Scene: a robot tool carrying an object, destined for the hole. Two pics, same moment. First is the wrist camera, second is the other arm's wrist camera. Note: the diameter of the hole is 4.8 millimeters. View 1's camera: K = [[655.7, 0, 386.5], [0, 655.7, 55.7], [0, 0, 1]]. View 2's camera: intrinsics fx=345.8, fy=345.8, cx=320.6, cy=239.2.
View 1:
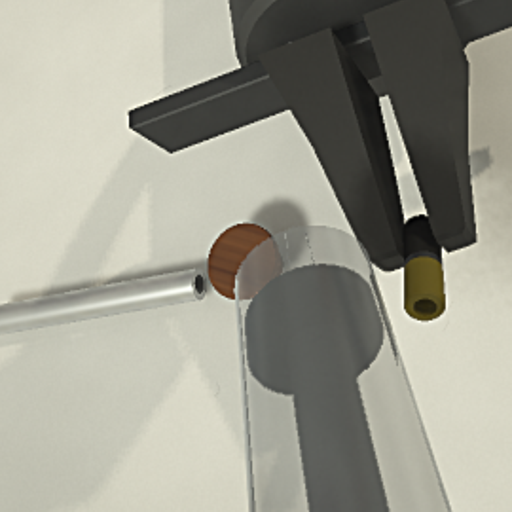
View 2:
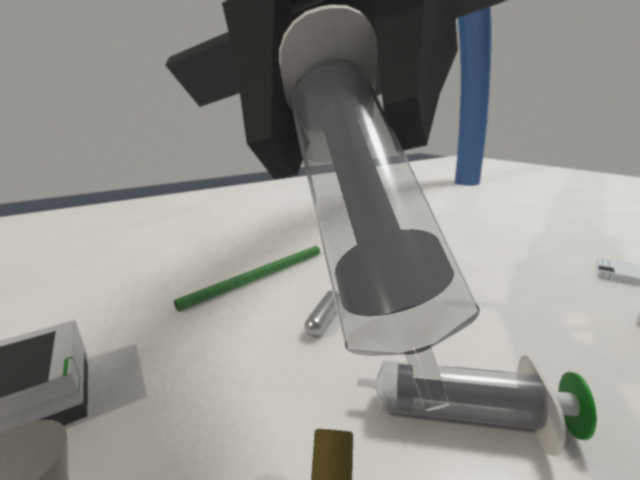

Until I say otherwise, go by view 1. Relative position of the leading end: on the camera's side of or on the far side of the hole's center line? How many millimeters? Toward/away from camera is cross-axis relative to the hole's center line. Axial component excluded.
19.3 mm to the camera's side
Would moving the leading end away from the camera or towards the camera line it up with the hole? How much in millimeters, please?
19.3 mm away
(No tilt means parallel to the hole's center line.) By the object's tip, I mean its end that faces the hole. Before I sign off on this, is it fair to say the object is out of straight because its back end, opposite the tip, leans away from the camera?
No
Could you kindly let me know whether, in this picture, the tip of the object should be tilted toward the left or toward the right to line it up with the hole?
The tip should be tilted toward the right.
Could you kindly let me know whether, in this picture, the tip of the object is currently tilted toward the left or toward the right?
The tip is tilted toward the left.
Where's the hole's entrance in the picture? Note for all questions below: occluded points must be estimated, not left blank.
[425, 307]
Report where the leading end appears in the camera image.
[295, 234]
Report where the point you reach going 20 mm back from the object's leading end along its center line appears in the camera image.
[312, 321]
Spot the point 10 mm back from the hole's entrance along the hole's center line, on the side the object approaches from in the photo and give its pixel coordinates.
[426, 351]
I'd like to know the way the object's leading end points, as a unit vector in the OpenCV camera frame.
[-0.25, -0.42, 0.87]
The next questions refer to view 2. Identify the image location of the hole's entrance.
[334, 430]
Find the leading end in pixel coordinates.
[437, 407]
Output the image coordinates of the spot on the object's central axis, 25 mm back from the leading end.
[387, 261]
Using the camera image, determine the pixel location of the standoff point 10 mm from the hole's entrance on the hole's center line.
[336, 379]
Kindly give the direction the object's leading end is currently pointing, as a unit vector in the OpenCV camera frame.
[0.18, 0.80, -0.57]
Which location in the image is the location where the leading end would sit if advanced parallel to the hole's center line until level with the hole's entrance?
[439, 431]
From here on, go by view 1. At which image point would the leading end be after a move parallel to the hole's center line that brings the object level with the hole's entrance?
[297, 222]
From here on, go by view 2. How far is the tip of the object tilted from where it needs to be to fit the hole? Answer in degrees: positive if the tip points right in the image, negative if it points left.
+15°
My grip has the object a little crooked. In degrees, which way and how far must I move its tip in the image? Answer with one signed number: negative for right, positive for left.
15°
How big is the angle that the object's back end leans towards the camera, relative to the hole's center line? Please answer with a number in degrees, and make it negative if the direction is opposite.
-3
